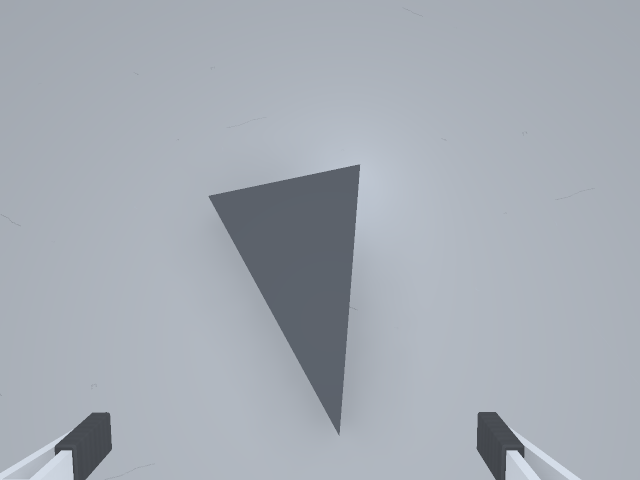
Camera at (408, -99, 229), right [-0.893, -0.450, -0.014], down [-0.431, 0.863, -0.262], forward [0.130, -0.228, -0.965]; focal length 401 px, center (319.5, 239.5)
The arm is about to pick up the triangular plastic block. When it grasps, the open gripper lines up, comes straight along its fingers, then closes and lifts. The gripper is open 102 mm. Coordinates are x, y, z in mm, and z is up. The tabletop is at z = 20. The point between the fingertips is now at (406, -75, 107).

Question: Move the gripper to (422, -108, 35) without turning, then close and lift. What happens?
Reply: It's held firmly, and lifts cleanly.

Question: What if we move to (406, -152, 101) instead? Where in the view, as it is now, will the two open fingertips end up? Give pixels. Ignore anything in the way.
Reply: (250, 204) and (554, 202)

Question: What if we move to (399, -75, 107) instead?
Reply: (132, 443) and (499, 442)
